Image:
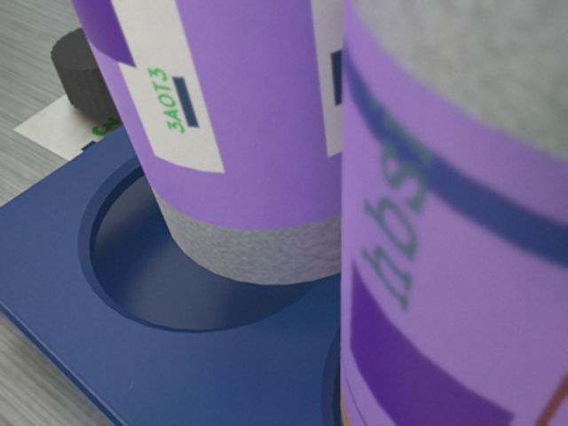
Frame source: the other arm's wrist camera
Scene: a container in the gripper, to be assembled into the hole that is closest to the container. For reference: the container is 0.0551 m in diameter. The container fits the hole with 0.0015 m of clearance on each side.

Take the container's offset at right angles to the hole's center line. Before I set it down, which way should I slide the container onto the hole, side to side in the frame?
Left
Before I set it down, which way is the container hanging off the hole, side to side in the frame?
Right
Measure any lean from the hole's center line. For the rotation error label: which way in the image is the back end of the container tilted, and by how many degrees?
Left, 3.7°
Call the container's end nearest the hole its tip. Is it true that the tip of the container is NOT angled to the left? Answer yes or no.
yes
